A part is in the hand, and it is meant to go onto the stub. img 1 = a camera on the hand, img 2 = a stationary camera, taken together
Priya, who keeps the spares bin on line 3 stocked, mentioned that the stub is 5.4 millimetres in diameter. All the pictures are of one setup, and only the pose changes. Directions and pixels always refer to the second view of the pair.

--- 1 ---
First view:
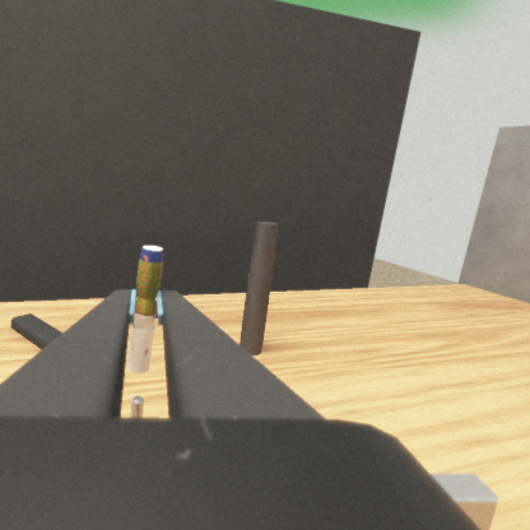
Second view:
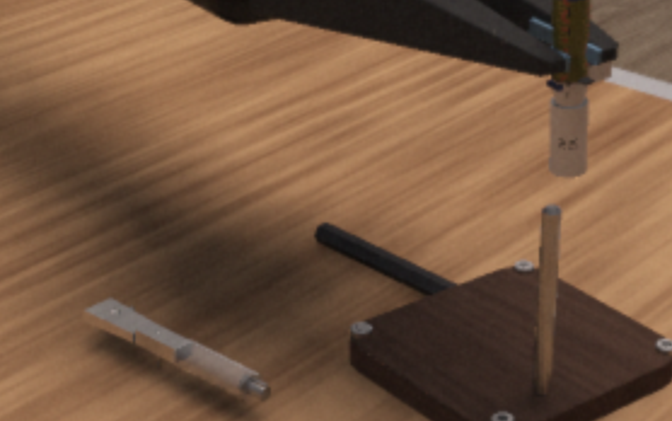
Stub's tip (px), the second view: (552, 206)
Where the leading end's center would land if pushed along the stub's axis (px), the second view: (565, 212)

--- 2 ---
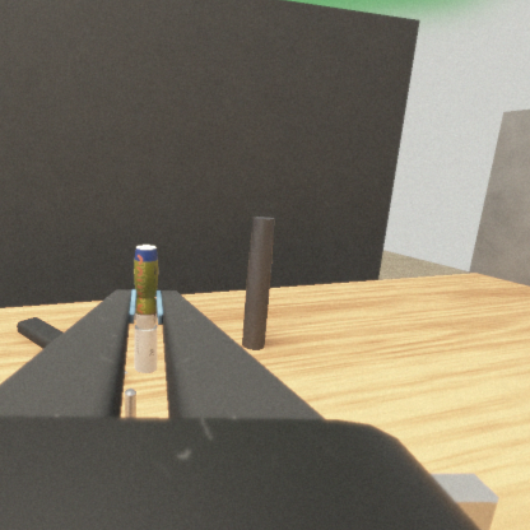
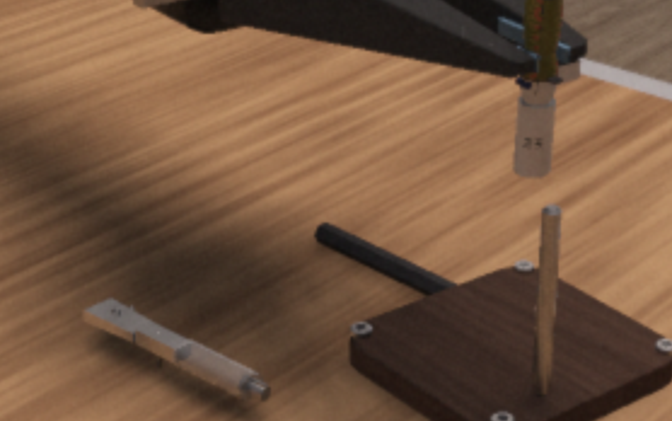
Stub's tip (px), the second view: (552, 206)
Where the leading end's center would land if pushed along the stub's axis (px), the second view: (529, 211)

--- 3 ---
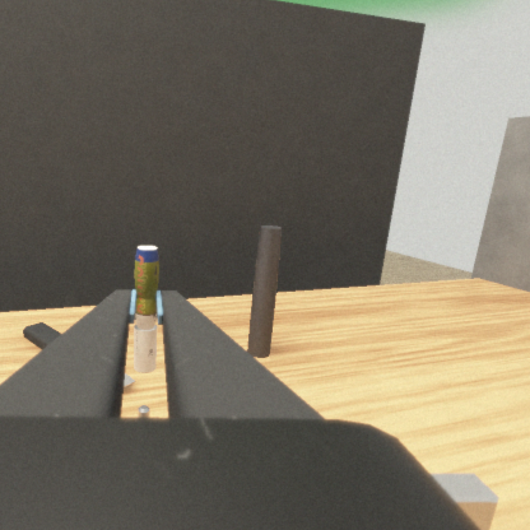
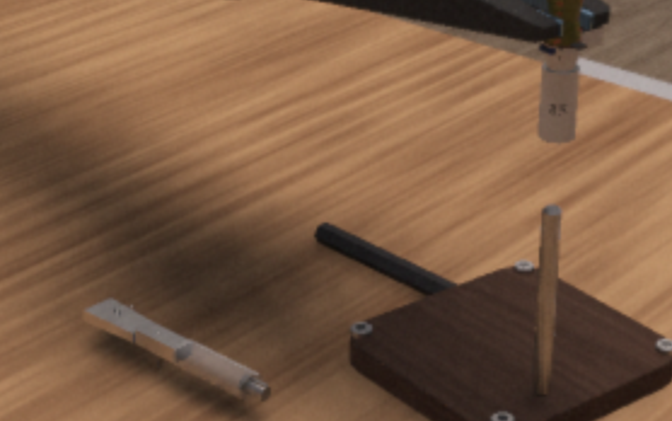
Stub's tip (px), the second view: (552, 206)
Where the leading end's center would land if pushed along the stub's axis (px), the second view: (552, 206)

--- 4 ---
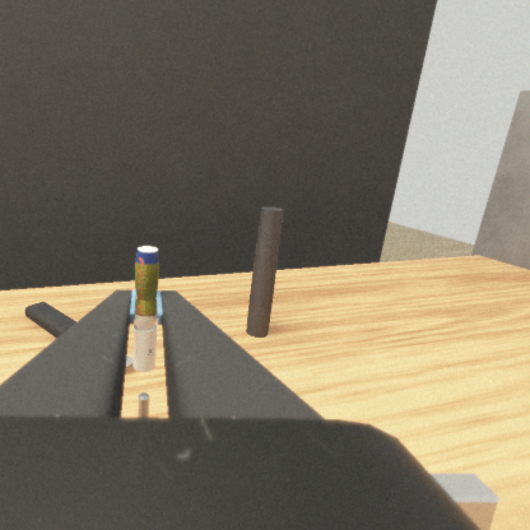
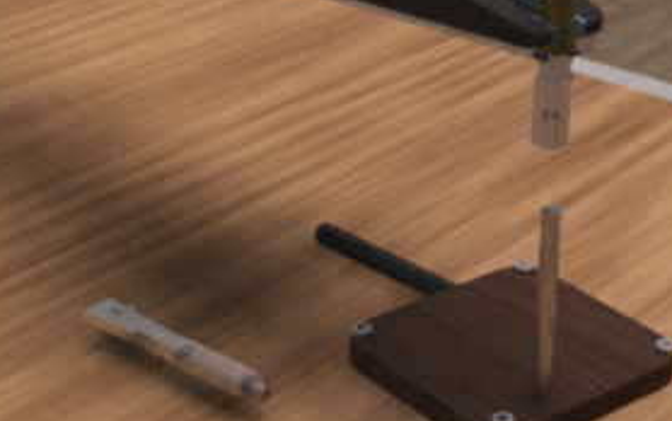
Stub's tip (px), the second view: (552, 206)
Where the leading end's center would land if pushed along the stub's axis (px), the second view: (545, 202)

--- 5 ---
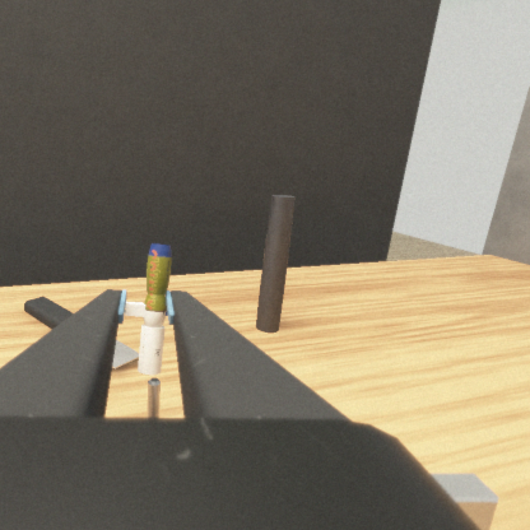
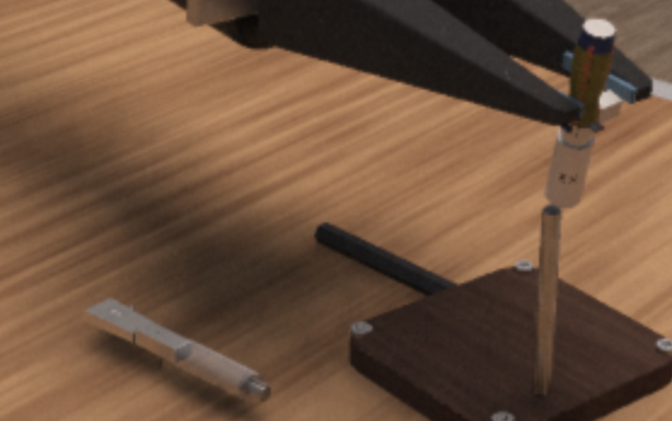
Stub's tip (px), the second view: (552, 206)
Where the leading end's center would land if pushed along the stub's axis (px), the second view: (562, 206)

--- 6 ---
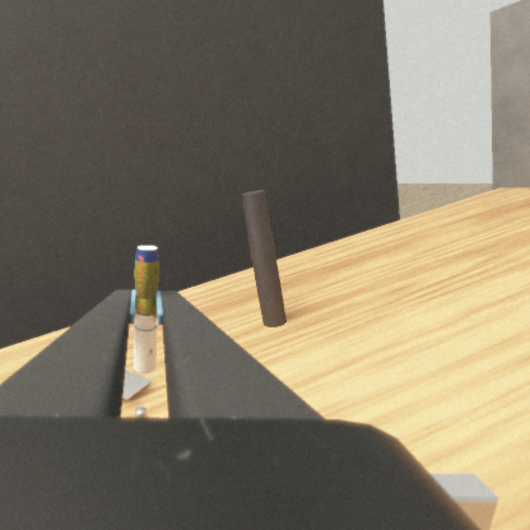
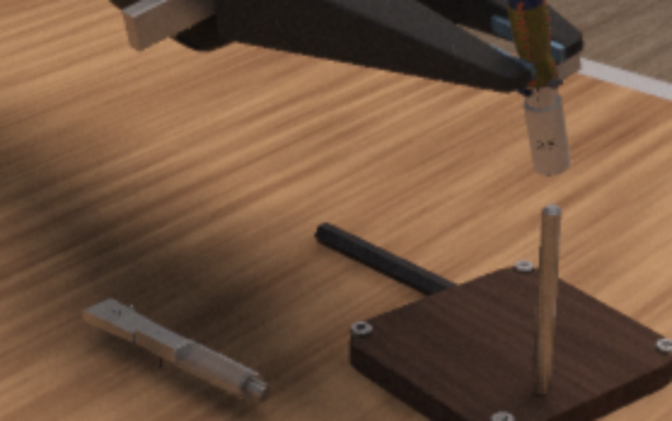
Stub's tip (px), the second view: (552, 206)
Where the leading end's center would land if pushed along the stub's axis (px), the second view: (549, 220)
